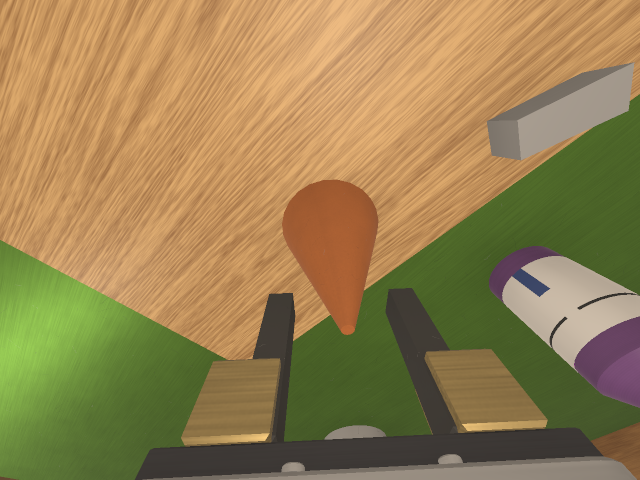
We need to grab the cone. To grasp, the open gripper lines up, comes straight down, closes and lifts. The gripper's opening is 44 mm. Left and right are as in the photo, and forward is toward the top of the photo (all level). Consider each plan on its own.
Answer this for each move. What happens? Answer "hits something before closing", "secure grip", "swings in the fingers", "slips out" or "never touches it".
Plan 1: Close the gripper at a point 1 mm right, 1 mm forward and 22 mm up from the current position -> slips out
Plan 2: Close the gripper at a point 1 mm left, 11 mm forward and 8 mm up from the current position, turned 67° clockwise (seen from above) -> secure grip
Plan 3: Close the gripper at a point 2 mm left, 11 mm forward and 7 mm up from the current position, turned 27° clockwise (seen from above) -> secure grip
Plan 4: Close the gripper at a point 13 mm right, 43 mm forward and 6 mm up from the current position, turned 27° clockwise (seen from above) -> never touches it
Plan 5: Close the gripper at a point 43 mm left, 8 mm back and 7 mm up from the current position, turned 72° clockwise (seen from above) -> never touches it
